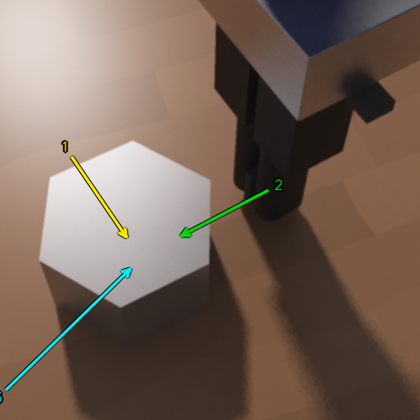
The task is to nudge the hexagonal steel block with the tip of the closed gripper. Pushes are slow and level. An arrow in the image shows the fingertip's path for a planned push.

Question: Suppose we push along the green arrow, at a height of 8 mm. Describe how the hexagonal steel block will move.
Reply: It slides along with almost no turn.
